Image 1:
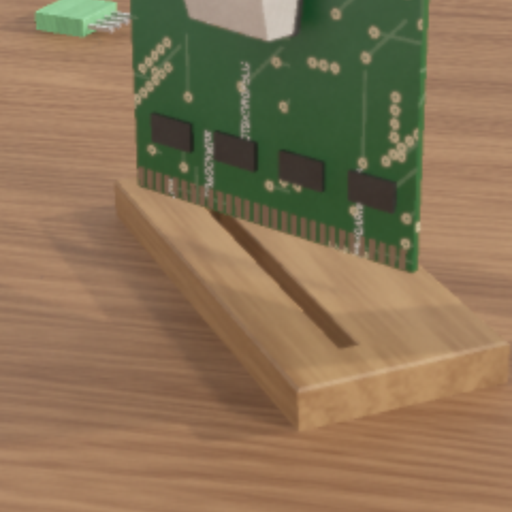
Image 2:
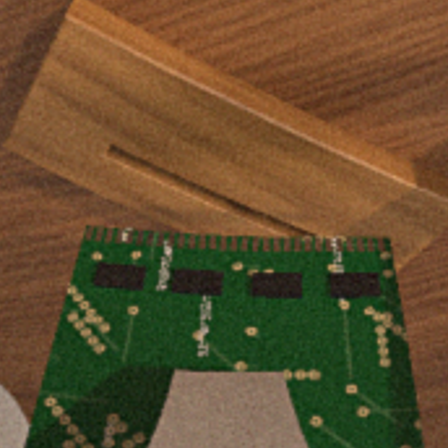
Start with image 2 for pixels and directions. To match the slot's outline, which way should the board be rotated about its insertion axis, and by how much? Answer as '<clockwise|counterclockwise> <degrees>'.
clockwise 29

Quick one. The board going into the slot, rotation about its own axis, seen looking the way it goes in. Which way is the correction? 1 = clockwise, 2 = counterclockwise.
1

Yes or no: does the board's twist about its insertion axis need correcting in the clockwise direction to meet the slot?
Yes

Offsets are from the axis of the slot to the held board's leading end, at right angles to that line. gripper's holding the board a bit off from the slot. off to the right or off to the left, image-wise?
to the left

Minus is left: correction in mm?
1 mm
